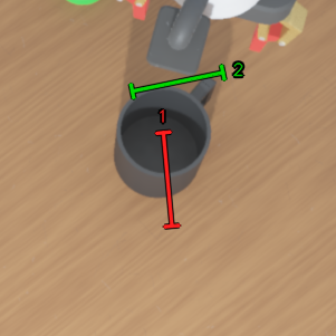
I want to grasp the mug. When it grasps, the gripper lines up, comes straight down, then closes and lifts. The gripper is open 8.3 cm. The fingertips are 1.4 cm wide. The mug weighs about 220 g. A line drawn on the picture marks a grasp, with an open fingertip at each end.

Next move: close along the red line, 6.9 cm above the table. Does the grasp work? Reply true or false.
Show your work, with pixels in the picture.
Open fingertips: (163, 132) and (171, 226)
Way in: clear.
The fingers overlap it by 1.9 cm from their tips.
Width at the pads: 0.3 cm
Once gripped, the pads press on it head-on.
Weight: about 220 g
Center of mass: (164, 140), 4.3 cm horizontally from the middle of where it's gripped
The pads can hold that.
Answer: true
